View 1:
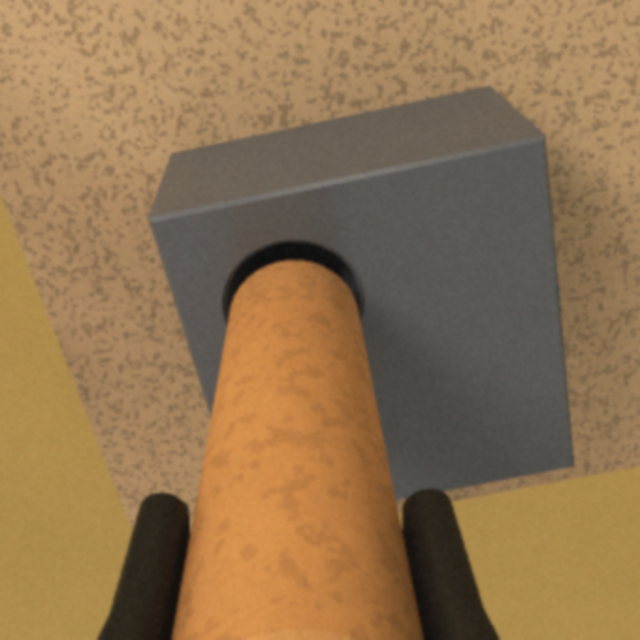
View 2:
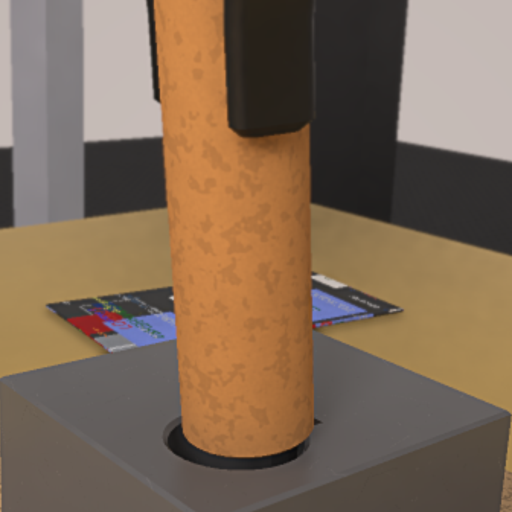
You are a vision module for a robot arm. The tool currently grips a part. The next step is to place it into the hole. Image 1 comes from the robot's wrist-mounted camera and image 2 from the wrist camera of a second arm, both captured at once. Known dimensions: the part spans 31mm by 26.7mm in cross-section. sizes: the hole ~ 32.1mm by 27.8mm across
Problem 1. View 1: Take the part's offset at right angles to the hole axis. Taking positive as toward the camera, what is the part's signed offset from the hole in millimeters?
-2.6 mm

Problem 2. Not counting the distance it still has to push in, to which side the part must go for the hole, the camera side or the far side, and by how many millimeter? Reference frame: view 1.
To the camera side, 2.6 mm.
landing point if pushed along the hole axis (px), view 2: (248, 434)
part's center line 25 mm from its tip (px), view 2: (243, 311)
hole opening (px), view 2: (236, 436)
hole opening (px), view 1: (293, 304)
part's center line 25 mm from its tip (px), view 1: (294, 382)
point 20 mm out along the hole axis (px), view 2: (240, 342)

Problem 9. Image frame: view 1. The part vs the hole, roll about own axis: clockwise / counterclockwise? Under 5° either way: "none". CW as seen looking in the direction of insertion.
counterclockwise

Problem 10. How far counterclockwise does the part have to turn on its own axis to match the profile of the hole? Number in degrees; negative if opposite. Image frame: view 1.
-12.7
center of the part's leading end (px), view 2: (248, 425)

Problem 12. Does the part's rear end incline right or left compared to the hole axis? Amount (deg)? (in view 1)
left, 1.2°
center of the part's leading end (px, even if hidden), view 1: (294, 319)
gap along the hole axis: 1.8 mm
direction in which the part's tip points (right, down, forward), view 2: [0.03, 0.94, 0.33]
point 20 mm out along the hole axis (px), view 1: (297, 360)
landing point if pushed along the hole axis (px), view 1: (293, 314)

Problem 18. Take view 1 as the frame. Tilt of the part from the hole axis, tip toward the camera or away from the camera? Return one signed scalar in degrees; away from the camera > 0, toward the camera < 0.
5.9

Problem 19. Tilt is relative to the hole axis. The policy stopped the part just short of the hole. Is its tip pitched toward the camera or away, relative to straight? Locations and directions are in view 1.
Its tip is pitched away from the camera.
